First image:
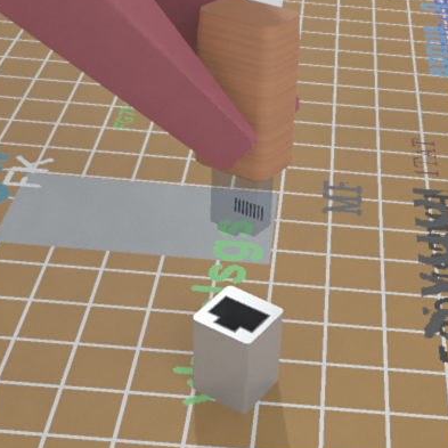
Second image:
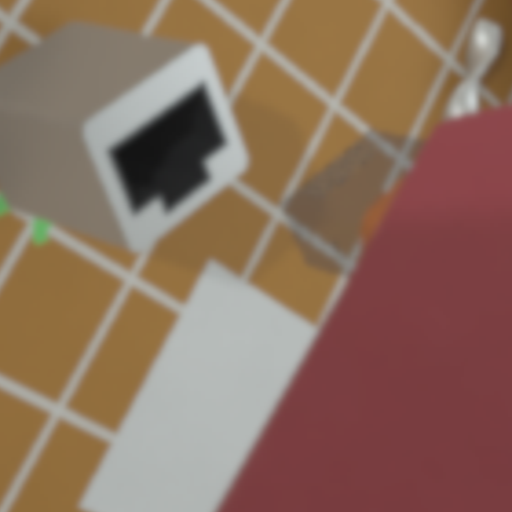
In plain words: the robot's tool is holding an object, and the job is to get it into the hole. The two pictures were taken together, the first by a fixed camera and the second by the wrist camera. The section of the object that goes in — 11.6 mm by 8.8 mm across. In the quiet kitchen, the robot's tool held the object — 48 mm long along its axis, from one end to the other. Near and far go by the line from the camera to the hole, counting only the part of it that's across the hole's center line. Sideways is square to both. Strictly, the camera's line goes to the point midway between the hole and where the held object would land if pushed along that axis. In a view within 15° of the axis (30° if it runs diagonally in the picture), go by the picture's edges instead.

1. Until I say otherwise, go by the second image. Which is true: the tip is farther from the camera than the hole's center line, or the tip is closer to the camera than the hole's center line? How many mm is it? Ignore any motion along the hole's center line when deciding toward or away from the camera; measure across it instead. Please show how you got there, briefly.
The second image: tip at [338, 196], hole at [169, 146]
The first image: tip at [240, 223], hole at [238, 313]
Let g be the gap along the axis, d the offset away from the second image's camera, and s the offset downward in the second image
s ≈ 0.4 mm
In the second image it looks 15.6 mm out along the axis: 0.63 g + 0.78 d = 15.6
In the first image it looks 19.9 mm out along the axis: 0.77 g - 0.62 d - 0.13 s = 19.9
Solving: g = 25.5 mm, d = -0.6 mm
Answer: closer, 0.6 mm

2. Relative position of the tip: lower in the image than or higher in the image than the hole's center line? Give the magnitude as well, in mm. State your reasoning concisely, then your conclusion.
Tip at [338, 196], hole at [169, 146]
Gap along the axis ≈ 25.4 mm
Pushed straight in, it lands at [164, 150]
Its miss has a component of 4.4 px down in the image
Scale that way ≈ 10.23 px/mm
Offset = 4.4 / 10.23 = 0.4 mm
Answer: lower, 0.4 mm

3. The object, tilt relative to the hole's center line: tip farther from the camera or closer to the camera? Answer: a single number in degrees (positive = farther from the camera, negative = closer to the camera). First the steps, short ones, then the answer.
If it were straight, the object would be seen about 45° from end-on
It's seen about 40° from end-on
Its rear end leans 45 - 40 = 5° closer to the camera, so its tip points farther from the camera
Answer: +5

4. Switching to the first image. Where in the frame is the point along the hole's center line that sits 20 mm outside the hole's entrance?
[241, 244]

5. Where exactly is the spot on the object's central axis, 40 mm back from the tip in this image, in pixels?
[248, 50]

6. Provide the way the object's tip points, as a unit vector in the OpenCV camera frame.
[-0.08, 0.87, 0.49]

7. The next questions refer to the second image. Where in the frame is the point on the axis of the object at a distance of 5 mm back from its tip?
[373, 204]

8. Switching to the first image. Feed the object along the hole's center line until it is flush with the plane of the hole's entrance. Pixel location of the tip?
[236, 312]

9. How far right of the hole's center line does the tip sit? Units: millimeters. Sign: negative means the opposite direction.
-0.5
